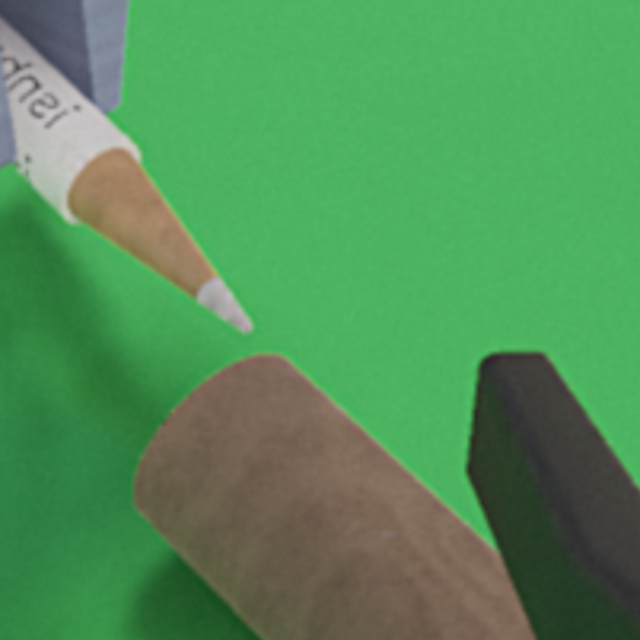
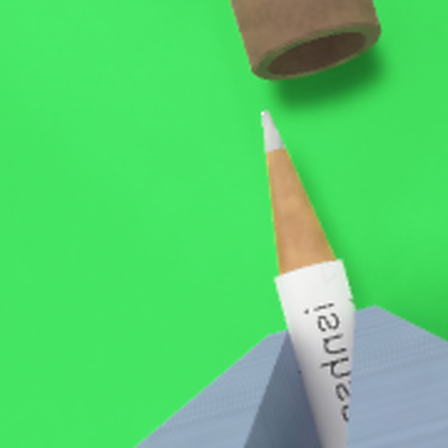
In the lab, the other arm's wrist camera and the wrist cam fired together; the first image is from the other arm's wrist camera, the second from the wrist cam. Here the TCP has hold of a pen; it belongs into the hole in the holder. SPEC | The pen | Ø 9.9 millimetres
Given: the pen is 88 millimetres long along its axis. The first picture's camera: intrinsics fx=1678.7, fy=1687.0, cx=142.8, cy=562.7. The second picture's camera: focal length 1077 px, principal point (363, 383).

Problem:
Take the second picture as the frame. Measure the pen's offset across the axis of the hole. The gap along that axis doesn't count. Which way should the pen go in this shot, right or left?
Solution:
It should go right.

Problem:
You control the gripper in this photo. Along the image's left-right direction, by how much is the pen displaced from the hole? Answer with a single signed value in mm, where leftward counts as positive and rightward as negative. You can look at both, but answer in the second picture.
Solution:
+10 mm

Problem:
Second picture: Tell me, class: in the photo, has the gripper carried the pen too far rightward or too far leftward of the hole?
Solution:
It has carried it too far leftward.

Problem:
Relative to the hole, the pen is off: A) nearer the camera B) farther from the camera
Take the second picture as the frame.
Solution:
A

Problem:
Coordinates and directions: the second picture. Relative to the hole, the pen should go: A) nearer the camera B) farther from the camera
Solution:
B

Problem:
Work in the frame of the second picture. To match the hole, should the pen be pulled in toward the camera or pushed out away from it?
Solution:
Pushed out

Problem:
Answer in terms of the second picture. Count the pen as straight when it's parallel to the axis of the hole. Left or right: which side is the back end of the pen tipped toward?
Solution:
Left

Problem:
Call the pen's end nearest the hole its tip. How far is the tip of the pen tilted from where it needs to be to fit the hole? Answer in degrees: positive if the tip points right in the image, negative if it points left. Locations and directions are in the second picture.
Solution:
+2°
